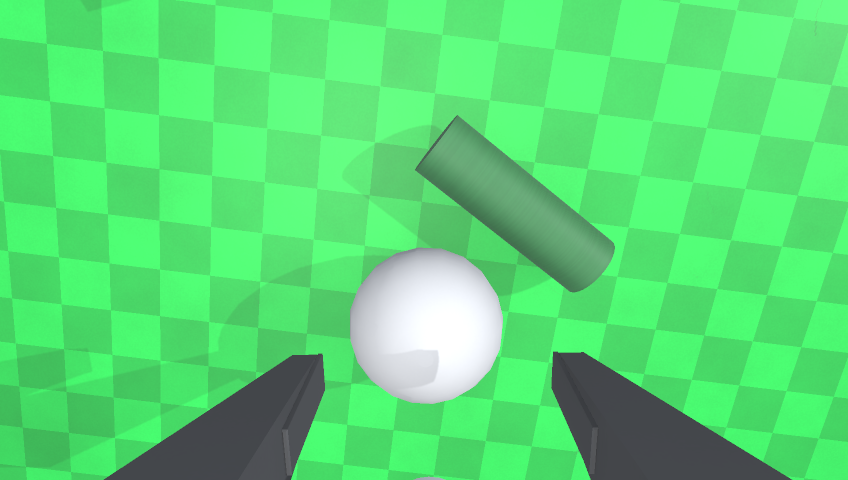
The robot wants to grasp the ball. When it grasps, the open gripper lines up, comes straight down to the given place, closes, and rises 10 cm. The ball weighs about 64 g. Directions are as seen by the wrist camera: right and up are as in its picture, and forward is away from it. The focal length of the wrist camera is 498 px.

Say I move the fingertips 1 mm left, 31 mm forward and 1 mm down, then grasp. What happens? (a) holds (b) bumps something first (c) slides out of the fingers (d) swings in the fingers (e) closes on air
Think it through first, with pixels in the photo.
Open fingertips: (338, 348) and (524, 347)
Their height above the table: 54 mm
Way in: clear.
The fingers overlap it by 5 mm from their tips.
They meet a corner or a slope.
That's too steep for friction to hold.
Answer: c
